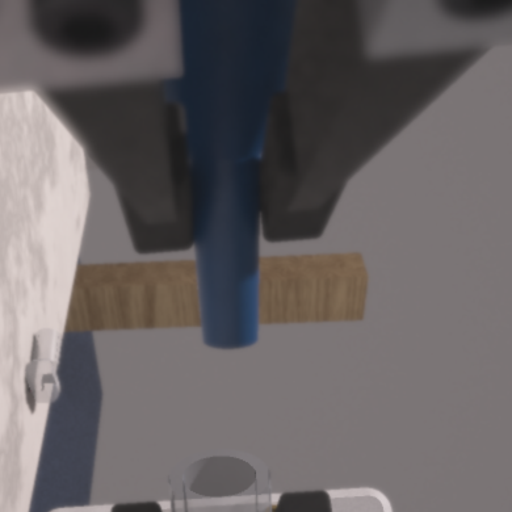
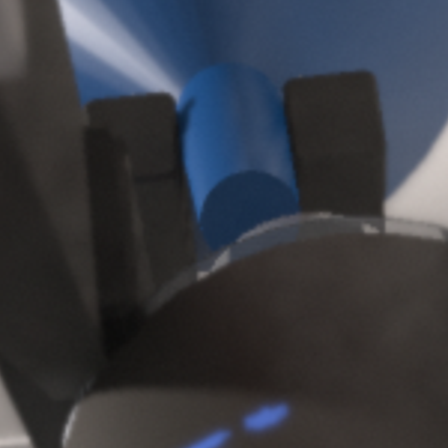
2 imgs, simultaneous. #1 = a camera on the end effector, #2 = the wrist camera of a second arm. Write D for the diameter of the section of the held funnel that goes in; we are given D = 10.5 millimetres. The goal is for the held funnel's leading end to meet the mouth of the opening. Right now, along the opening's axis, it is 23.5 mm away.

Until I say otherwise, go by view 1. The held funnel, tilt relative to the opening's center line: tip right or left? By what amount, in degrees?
left, 1°

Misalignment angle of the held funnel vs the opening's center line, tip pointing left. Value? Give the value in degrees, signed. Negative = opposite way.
+1

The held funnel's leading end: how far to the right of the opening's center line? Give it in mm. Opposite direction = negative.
+3.0

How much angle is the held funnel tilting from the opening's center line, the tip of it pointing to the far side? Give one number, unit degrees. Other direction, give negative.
-3

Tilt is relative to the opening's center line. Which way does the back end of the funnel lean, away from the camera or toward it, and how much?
Away from the camera, 3 degrees.

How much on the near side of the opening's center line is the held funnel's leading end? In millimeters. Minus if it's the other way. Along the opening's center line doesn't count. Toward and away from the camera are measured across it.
-0.5

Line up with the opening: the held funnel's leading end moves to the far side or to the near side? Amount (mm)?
near side, 0.5 mm
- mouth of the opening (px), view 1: (219, 475)
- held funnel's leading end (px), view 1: (230, 339)
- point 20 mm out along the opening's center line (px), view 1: (212, 362)
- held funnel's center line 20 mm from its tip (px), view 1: (225, 208)
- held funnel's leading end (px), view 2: (250, 219)
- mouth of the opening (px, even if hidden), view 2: (309, 324)
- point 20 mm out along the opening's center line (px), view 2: (289, 233)
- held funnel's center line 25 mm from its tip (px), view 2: (231, 124)
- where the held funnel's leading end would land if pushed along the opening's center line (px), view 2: (267, 323)
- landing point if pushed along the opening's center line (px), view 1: (237, 472)

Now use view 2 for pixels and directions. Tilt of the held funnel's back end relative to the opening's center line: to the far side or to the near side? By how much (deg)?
near side, 3°

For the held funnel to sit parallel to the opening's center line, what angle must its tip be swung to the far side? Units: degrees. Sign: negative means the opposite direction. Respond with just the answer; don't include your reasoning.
-3
